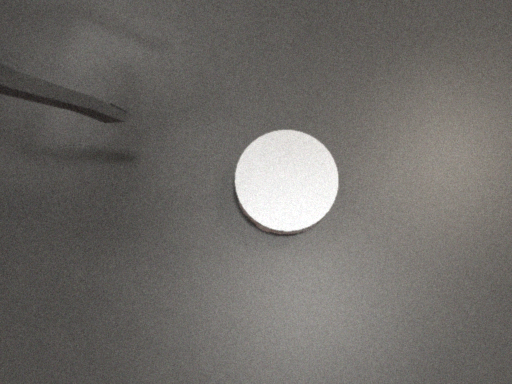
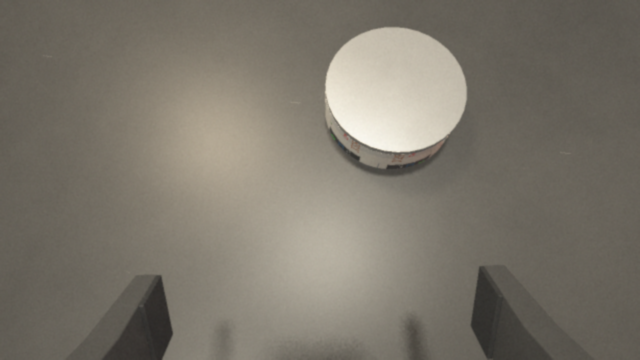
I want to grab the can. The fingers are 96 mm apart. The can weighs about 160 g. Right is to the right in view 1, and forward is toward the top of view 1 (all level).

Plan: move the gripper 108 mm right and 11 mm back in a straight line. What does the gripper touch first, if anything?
Nothing
